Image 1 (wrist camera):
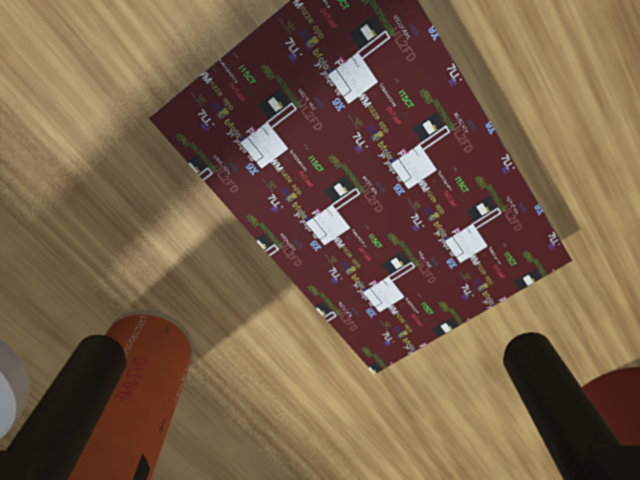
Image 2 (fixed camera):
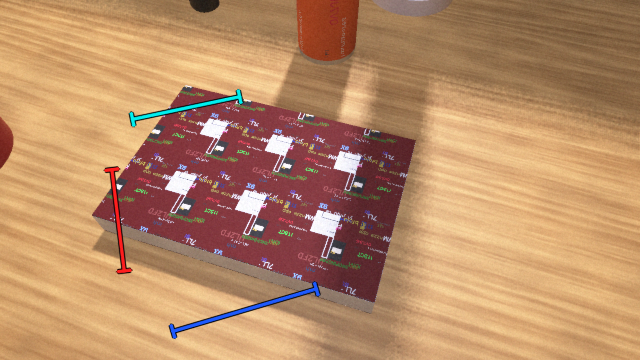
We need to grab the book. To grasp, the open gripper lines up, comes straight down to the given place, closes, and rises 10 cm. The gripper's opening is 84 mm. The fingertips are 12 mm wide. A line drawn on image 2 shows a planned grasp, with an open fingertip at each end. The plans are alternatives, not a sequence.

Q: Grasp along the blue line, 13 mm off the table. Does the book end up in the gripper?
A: No.

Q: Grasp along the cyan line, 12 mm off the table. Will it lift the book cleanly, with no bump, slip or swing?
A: No.
